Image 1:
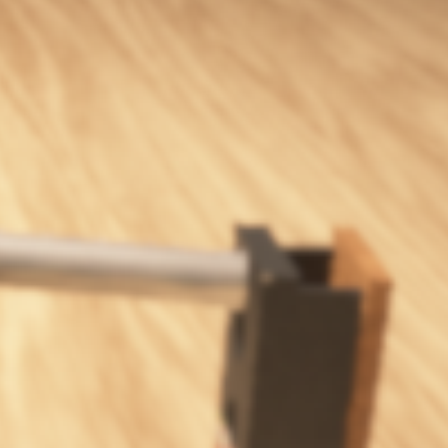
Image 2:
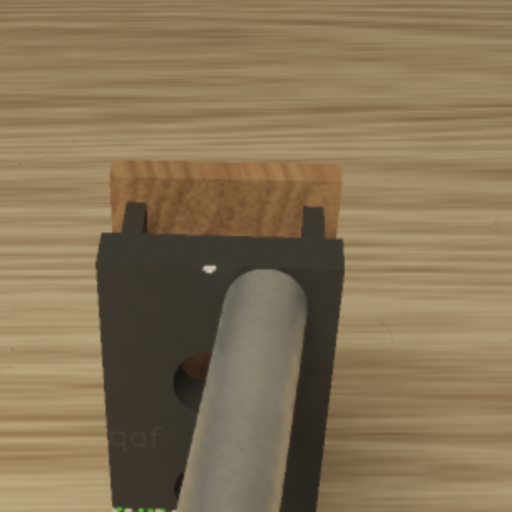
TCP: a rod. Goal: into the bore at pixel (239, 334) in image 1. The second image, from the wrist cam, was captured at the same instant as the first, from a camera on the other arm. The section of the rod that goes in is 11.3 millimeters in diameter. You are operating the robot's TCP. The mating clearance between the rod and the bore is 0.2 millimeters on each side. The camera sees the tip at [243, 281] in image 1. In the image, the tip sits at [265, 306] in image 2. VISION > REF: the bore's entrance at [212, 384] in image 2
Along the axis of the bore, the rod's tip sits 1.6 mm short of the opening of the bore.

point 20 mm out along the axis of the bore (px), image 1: [146, 331]
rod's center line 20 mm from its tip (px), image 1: [146, 272]
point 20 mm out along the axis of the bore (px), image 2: [206, 476]
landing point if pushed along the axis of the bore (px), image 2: [265, 299]
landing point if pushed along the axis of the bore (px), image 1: [251, 281]

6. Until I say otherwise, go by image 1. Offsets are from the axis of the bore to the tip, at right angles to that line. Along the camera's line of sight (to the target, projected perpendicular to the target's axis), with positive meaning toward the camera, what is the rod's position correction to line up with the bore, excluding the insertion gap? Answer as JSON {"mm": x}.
{"mm": -11.6}

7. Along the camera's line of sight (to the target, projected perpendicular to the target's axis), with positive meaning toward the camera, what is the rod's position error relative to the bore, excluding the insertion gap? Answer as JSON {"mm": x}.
{"mm": 11.6}

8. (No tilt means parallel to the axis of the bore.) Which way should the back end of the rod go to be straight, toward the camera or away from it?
Toward the camera, by 5°.

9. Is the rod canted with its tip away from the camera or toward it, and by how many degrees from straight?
Tip toward the camera, 5°

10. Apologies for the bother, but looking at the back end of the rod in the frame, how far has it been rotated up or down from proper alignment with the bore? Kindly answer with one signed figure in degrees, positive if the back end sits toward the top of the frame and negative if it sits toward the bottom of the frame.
+3°

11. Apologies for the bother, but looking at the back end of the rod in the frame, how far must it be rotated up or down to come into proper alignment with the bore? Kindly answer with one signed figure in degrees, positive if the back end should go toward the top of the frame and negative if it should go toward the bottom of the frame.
-3°

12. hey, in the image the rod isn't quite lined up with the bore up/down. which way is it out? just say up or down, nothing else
up

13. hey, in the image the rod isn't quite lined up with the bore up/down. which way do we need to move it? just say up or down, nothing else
down

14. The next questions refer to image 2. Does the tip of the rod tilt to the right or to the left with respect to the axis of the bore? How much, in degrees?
5° right
